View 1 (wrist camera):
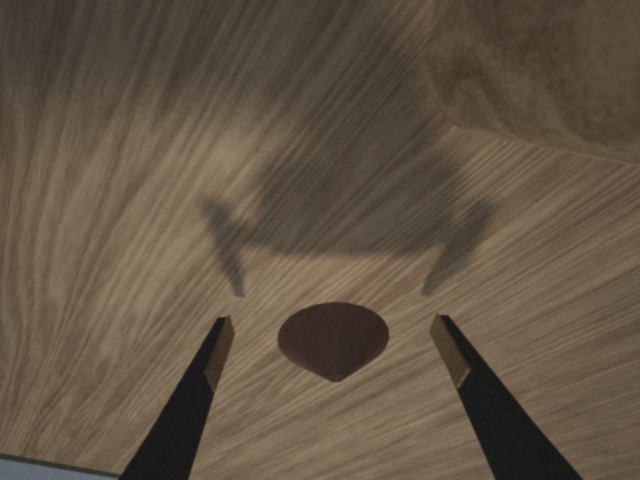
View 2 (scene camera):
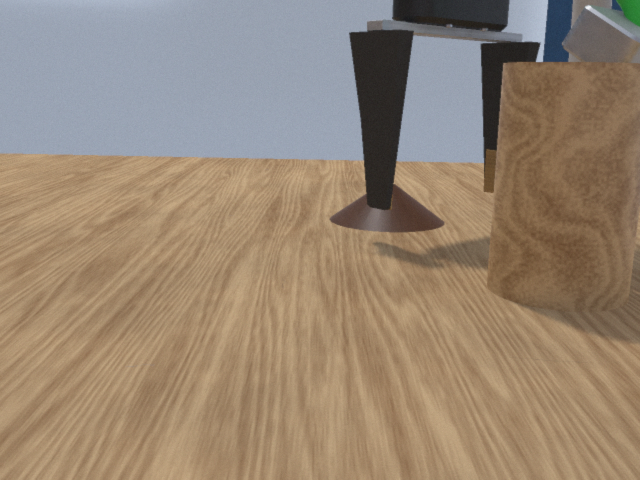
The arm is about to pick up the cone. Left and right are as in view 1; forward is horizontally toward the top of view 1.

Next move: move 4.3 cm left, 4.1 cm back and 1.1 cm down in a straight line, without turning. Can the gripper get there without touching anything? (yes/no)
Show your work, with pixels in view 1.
Path of the gripper's tip: (333, 323) to (266, 350)
Height above the table: 2.1 cm to 0.9 cm
After 4.3 cm, a finger hits the cone at (367, 349).
Answer: no
